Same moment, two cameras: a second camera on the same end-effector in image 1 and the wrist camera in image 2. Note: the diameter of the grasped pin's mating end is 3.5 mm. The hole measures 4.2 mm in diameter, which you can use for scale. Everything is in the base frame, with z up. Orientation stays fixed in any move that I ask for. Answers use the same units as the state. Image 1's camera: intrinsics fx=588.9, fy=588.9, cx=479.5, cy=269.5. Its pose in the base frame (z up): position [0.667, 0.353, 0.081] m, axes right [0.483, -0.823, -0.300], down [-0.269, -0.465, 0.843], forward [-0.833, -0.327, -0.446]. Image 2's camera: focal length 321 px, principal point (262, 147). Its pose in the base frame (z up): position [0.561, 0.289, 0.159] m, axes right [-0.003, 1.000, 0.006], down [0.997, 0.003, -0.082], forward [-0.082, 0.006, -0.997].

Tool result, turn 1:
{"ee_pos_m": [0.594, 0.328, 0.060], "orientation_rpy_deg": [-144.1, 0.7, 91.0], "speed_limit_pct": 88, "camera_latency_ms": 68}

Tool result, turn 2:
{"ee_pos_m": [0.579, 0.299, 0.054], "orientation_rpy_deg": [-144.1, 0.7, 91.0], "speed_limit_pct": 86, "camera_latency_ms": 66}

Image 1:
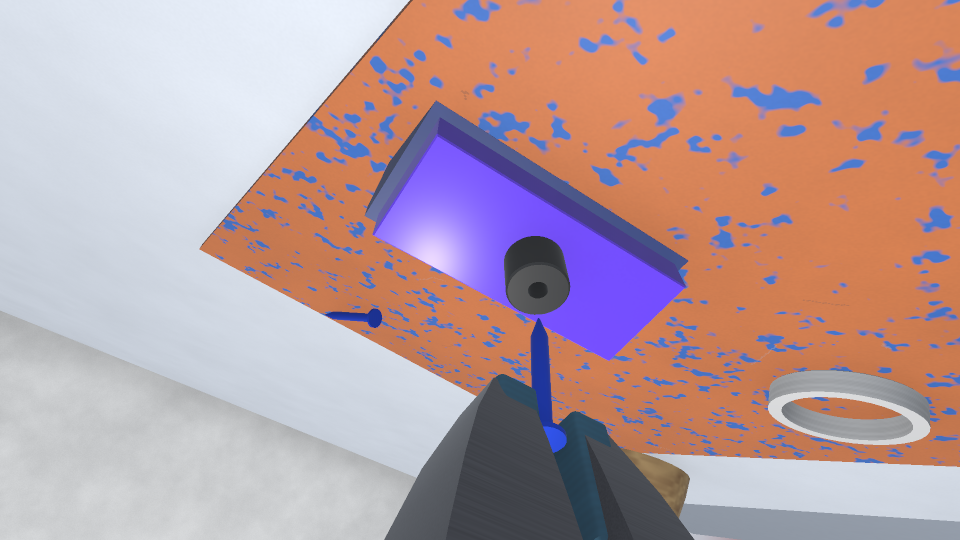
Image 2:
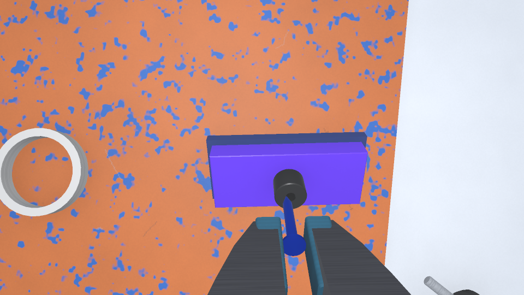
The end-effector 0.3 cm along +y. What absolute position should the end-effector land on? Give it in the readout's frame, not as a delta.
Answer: [0.579, 0.302, 0.054]
